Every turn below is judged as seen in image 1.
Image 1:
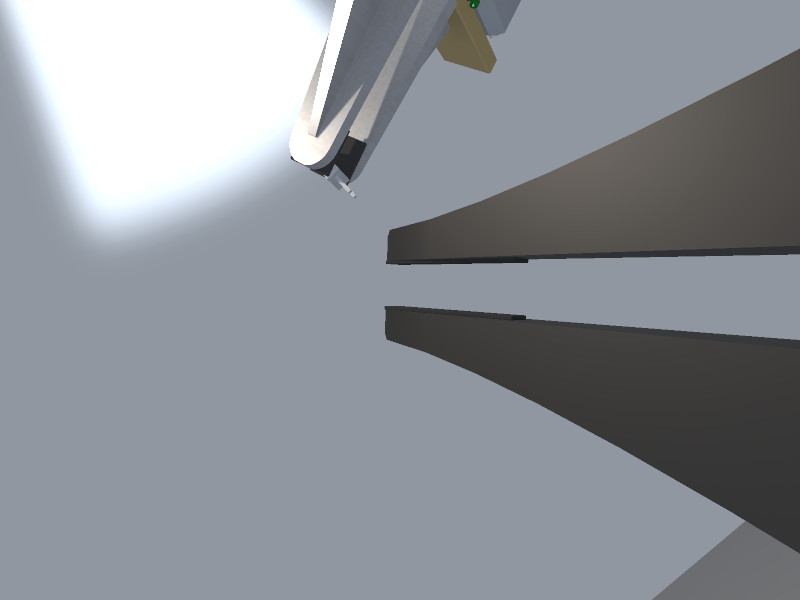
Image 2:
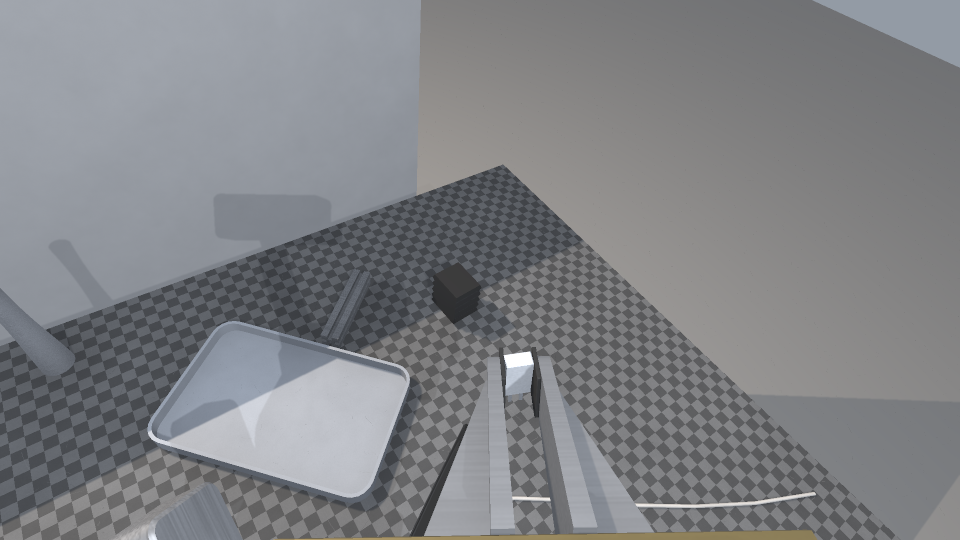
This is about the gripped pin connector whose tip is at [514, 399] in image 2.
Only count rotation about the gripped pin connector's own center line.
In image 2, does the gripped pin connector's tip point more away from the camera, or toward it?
away
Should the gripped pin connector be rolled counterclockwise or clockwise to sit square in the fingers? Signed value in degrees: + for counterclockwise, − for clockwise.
9
